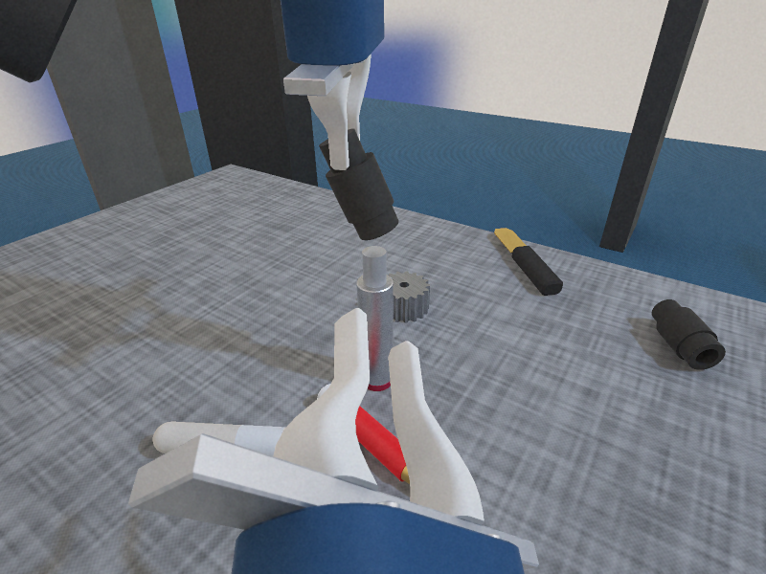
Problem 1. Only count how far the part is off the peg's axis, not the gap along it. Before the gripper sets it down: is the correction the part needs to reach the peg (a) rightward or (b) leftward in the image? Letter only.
b
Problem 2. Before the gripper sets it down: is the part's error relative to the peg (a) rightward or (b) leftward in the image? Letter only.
a
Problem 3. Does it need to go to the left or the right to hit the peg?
left
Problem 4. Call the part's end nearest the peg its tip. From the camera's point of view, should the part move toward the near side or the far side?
Toward the near side.
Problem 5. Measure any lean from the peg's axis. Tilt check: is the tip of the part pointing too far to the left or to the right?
right
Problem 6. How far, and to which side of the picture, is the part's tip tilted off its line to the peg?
23° to the right
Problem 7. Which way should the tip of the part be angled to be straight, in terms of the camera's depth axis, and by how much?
Away from the camera, 6°
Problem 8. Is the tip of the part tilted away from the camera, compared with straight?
No
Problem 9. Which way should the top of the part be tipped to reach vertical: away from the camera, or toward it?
toward
